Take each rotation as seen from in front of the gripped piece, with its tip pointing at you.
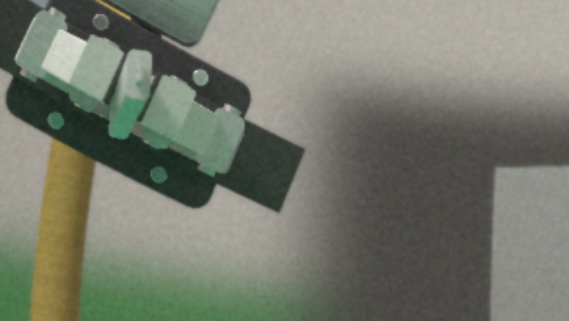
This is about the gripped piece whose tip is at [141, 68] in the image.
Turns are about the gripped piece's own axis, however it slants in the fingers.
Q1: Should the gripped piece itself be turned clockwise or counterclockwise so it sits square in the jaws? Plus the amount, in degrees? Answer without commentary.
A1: 21 deg clockwise
